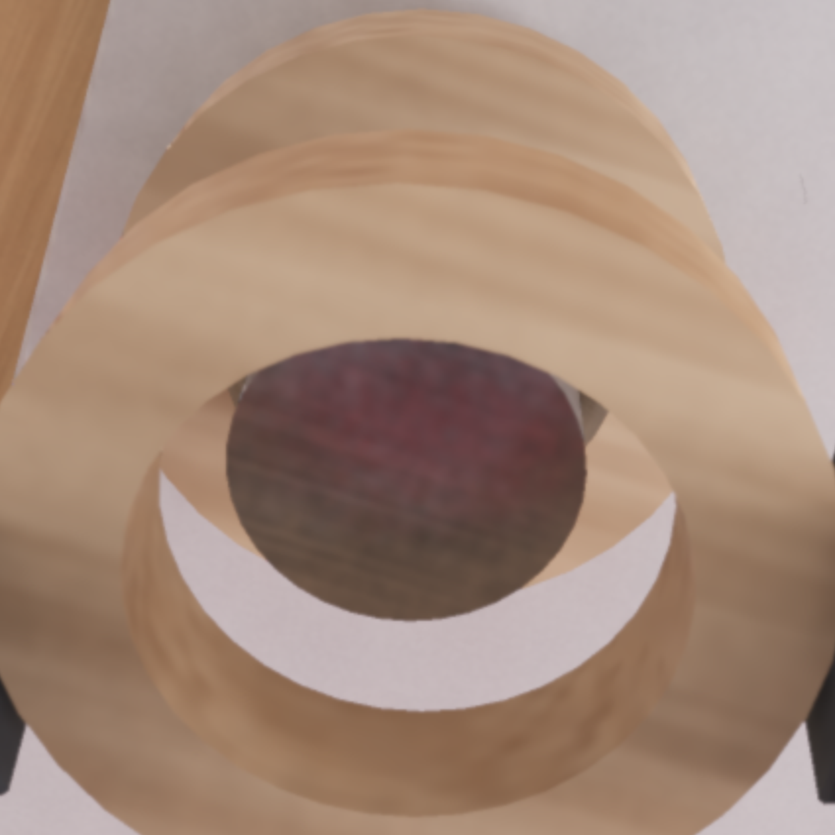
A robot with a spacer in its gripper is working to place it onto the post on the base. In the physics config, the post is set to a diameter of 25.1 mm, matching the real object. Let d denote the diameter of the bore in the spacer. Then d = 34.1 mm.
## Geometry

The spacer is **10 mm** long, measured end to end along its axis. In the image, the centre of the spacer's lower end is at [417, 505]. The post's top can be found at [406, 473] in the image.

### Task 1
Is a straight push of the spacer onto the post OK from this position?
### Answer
Yes. It's lined up and straight, so slide it straight on.
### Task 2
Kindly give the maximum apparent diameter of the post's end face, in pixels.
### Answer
360 px
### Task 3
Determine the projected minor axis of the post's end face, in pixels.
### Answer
310 px
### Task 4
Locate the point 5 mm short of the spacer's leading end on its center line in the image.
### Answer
[412, 548]
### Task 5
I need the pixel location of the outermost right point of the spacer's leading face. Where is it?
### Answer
[802, 545]
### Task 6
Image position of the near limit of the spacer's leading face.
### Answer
[458, 131]
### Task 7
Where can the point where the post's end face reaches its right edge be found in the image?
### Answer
[584, 491]
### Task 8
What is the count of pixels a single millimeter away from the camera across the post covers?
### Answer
12.5
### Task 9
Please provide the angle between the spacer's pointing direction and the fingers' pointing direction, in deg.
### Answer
21.9°
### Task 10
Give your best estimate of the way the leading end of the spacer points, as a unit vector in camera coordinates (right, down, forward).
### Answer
[0.01, -0.39, 0.92]
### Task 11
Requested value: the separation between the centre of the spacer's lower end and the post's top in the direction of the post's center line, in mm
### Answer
5 mm
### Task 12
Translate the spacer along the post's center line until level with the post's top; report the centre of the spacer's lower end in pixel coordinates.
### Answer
[420, 469]
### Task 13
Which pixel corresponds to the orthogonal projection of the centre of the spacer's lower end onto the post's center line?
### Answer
[401, 508]
